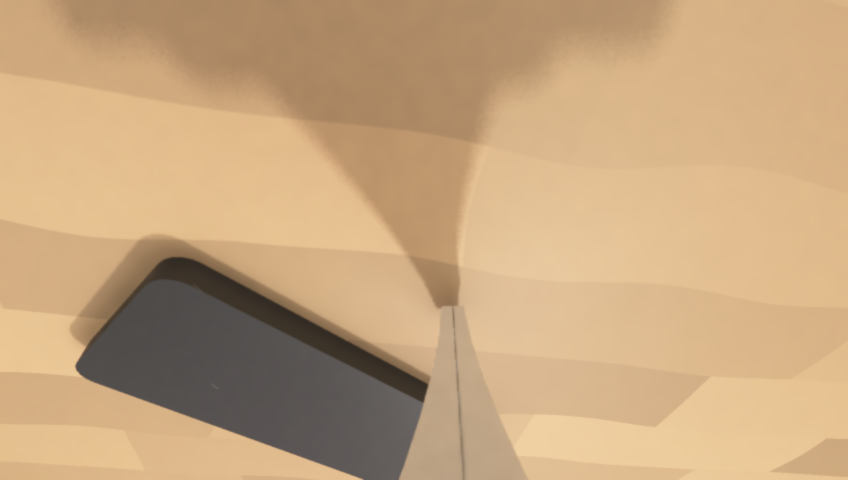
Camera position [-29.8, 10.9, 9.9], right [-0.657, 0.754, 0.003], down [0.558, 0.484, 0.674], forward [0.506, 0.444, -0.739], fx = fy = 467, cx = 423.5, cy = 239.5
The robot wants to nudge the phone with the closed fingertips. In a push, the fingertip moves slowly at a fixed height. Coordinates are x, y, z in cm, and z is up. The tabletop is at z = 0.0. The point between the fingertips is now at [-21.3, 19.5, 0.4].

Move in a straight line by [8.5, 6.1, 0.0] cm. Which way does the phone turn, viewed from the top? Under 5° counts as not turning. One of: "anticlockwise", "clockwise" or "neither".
clockwise

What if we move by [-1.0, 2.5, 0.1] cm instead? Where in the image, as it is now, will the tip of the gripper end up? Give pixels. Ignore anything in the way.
[525, 335]
